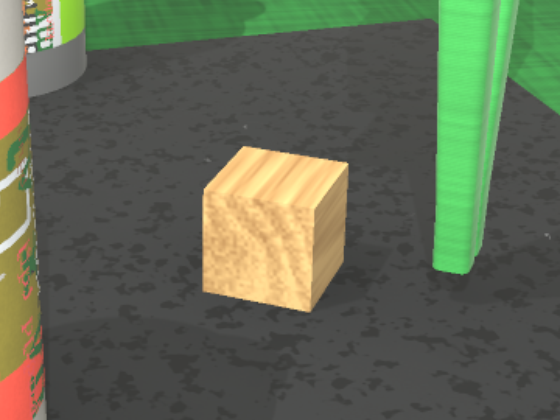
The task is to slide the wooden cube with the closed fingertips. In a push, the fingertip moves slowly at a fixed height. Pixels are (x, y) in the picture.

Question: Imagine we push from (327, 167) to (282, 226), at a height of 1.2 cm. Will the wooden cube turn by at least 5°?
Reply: No
